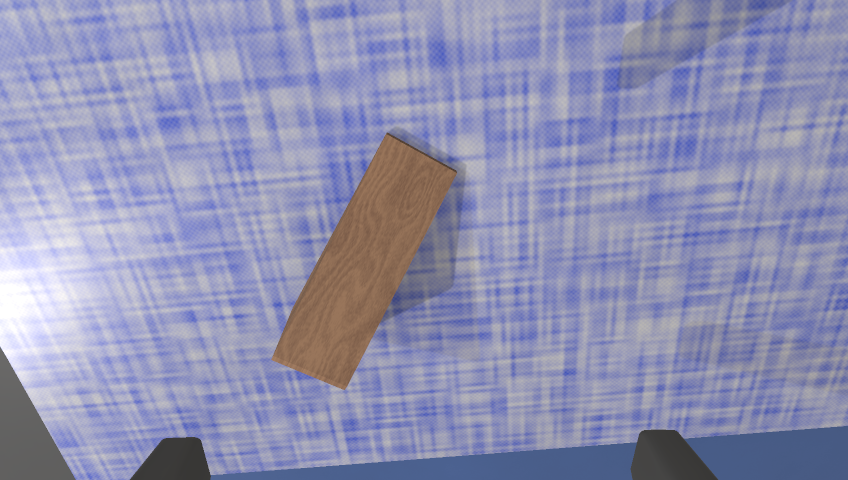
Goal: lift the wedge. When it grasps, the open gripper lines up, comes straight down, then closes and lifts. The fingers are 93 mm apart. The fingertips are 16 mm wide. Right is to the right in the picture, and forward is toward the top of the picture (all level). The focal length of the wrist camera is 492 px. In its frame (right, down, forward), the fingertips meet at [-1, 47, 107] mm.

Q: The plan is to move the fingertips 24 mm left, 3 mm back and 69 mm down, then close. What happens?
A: A finger catches its edge, and pushes it aside.
